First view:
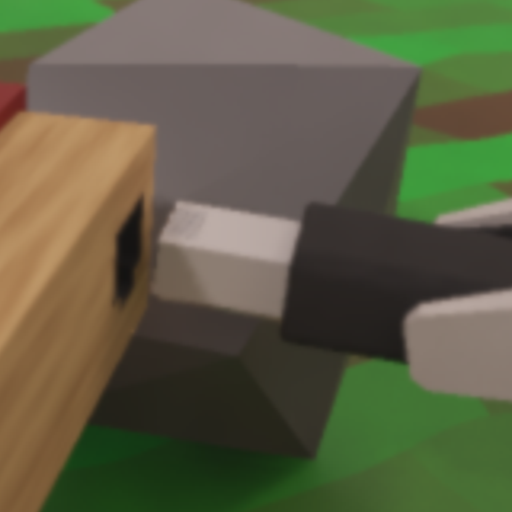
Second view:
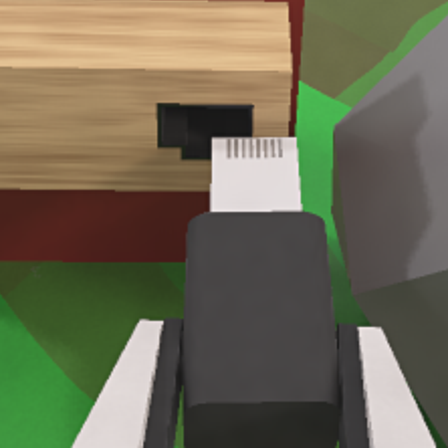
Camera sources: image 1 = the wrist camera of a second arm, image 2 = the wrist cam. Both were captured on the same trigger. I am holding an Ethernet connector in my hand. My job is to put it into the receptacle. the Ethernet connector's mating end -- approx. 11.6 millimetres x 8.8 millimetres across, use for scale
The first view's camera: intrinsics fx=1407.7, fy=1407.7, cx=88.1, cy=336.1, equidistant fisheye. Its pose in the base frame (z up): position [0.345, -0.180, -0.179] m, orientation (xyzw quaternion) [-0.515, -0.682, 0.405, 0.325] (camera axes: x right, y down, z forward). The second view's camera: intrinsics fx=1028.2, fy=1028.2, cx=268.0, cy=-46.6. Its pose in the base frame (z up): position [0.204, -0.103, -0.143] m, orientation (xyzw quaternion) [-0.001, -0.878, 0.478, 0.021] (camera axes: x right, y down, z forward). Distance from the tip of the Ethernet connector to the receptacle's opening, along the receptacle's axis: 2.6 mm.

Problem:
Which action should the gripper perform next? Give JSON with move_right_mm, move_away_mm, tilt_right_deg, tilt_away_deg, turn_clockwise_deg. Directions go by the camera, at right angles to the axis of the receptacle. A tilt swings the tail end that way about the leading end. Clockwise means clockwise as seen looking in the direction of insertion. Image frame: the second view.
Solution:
{"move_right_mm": -6.9, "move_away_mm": -2.5, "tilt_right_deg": -1, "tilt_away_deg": -3, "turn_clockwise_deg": 1}
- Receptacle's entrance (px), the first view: x=128, y=247
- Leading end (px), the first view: x=164, y=246
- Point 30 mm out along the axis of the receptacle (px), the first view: x=401, y=284
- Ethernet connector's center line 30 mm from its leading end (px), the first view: x=424, y=292
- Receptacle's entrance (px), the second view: x=205, y=126
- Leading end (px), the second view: x=253, y=153
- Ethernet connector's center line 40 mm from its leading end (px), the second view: x=261, y=426
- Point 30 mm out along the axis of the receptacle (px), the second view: x=197, y=303
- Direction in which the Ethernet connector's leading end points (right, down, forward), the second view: [-0.03, -0.58, 0.81]
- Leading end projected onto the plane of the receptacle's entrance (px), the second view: x=253, y=140
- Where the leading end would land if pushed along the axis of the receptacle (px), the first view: x=141, y=243
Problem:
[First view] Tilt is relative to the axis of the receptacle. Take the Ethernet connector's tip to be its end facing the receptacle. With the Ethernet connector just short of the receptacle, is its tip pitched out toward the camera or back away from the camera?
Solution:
Out toward the camera
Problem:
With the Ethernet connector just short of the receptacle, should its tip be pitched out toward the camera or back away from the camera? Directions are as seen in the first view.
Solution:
Back away from the camera
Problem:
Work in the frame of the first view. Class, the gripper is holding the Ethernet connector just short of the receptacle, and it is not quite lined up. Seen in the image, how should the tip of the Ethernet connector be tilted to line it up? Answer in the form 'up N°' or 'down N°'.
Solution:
down 2°
